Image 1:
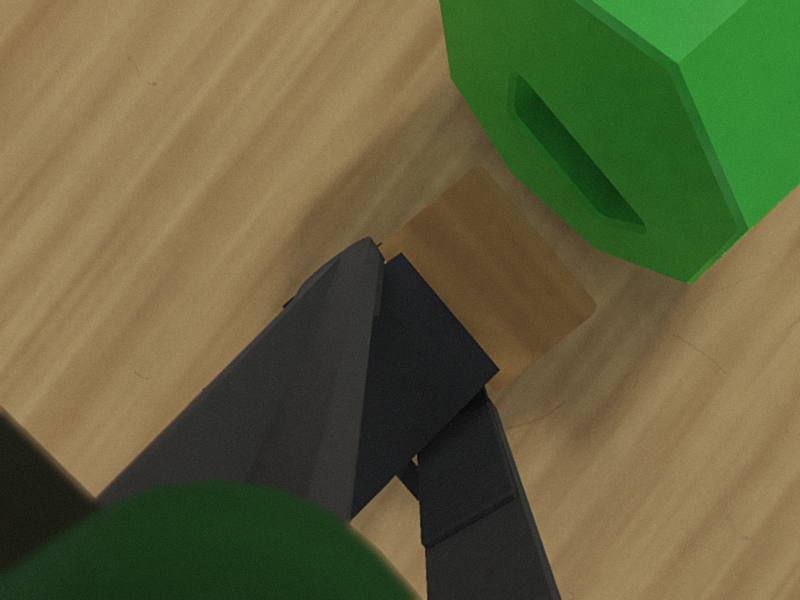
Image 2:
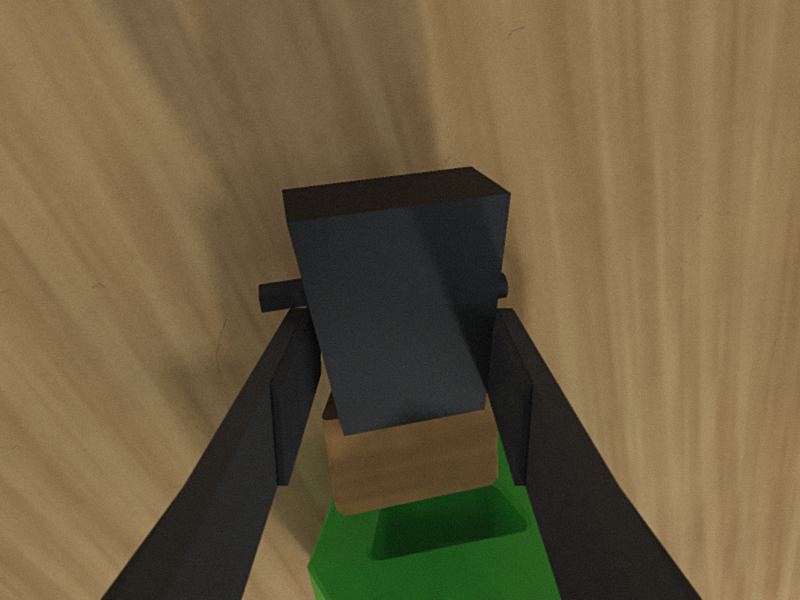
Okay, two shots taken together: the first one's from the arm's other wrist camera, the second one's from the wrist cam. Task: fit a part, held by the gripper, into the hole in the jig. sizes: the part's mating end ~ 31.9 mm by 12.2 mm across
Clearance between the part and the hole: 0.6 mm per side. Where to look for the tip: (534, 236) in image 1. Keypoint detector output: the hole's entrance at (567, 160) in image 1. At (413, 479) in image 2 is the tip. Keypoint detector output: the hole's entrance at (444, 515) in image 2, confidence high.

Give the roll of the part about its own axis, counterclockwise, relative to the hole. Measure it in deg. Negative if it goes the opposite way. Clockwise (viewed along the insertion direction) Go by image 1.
2.6
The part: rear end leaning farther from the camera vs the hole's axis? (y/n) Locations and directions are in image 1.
yes
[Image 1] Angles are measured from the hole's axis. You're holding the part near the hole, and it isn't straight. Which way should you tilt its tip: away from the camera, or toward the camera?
away
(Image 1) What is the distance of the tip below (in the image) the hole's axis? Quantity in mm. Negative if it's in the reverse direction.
6.0
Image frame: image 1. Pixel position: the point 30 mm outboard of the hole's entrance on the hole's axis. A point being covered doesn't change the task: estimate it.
(441, 274)
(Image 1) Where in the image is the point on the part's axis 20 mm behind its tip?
(445, 310)
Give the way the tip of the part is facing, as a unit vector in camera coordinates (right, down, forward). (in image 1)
[0.76, -0.64, -0.07]
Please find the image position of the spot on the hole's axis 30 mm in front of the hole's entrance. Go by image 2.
(438, 412)
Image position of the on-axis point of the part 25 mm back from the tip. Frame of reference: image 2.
(404, 373)
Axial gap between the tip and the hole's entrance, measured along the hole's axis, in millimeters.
13.5 mm
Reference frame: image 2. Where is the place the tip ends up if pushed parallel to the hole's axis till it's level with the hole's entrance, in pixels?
(417, 522)
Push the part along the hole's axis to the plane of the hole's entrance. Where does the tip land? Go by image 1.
(590, 186)
